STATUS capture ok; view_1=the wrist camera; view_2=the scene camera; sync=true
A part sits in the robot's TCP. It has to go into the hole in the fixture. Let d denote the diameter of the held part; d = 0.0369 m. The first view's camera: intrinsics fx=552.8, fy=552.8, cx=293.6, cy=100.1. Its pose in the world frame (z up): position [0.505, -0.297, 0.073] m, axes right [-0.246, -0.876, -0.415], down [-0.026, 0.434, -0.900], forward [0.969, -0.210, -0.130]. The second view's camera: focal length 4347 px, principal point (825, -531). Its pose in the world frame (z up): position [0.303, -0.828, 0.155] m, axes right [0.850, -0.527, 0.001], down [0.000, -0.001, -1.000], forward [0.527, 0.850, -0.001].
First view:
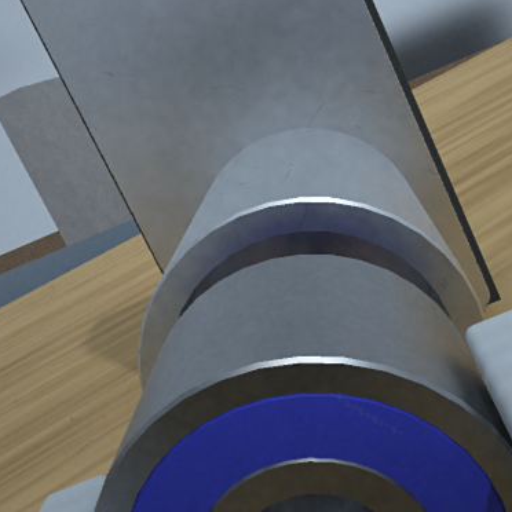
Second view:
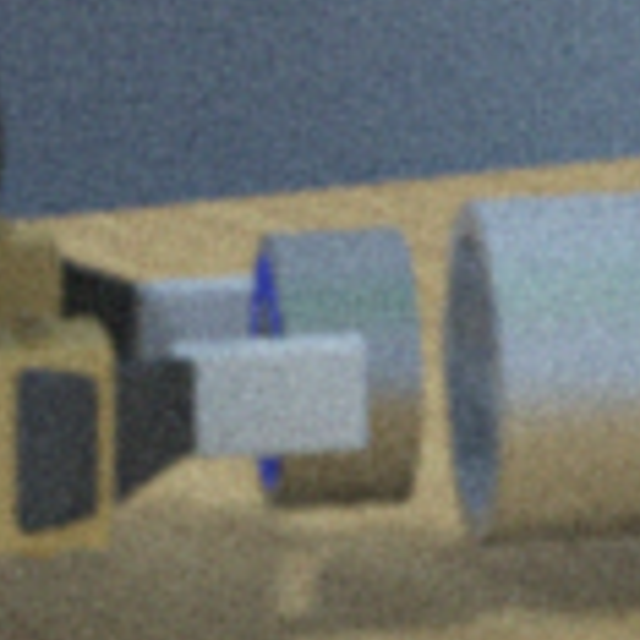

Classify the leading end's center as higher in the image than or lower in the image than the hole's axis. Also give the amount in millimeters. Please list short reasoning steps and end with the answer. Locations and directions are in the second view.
Leading end at (400, 365), hole at (470, 372)
Gap along the axis ≈ 9.7 mm
Pushed straight in, it lands at (471, 361)
Its miss has a component of 11.2 px toward the top of the picture
Scale that way ≈ 7.5 px/mm
Offset = 11.2 / 7.5 = 1.5 mm
So: Higher, 1.5 mm
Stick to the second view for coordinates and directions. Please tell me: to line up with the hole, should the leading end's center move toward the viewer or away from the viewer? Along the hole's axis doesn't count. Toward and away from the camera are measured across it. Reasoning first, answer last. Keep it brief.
The second view: leading end at (400, 365), hole at (470, 372)
The first view: leading end at (314, 409), hole at (314, 369)
Let g be the gap along the axis, d the offset away from the second view's camera, and s the offset downward in the second view
s ≈ -1.5 mm
In the second view it looks 9.4 mm out along the axis: 0.98 g + 0.18 d = 9.4
In the first view it looks -0.1 mm across the axis (right is positive): -0.83 d + 0.57 s = -0.1
Solving: g = 9.8 mm, d = -0.9 mm
So: Away
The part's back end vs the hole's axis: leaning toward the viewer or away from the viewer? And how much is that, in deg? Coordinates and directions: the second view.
0°
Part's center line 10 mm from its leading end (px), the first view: (316, 484)
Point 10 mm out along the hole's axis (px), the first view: (315, 425)
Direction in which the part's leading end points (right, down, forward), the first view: [0.02, -0.15, 0.99]
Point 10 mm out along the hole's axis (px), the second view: (397, 376)
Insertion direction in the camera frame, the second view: [0.97, 0.00, 0.26]
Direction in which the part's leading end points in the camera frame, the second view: [0.97, 0.00, 0.26]
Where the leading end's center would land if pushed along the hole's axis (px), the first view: (312, 357)
